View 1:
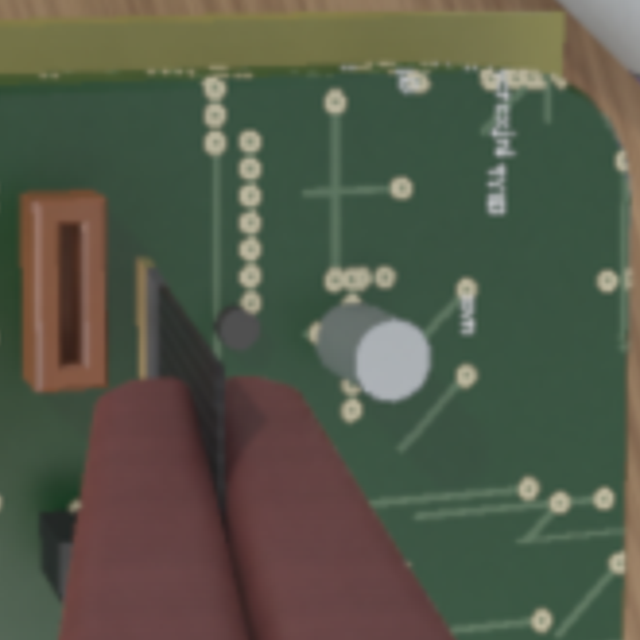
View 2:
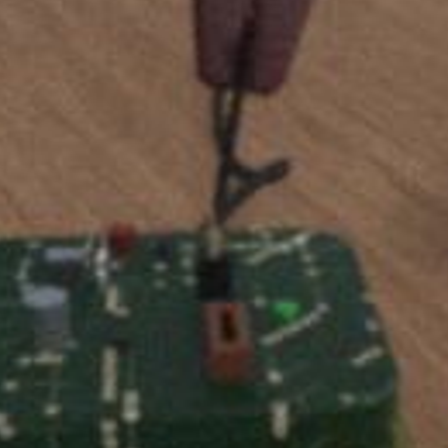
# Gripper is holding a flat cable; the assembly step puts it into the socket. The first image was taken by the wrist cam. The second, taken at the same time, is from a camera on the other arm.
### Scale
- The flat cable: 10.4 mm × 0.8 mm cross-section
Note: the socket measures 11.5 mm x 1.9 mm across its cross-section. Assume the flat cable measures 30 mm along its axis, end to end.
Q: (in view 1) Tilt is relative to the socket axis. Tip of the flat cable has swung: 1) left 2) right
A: 2
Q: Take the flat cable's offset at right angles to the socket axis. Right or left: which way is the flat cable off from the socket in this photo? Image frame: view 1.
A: It's off to the right.
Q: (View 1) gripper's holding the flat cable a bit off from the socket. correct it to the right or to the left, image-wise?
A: to the left
